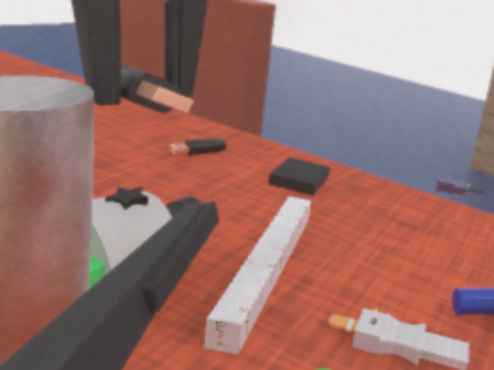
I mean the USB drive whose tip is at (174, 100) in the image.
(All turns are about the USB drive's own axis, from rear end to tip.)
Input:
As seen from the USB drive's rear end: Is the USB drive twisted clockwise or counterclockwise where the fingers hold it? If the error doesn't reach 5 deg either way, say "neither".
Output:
Counterclockwise

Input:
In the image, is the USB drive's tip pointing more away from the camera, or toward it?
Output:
Toward

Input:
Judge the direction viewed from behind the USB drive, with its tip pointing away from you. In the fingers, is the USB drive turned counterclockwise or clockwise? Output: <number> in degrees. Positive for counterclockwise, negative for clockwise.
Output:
26

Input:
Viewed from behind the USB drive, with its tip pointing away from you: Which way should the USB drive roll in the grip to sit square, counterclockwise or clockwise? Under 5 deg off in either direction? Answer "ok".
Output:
Clockwise
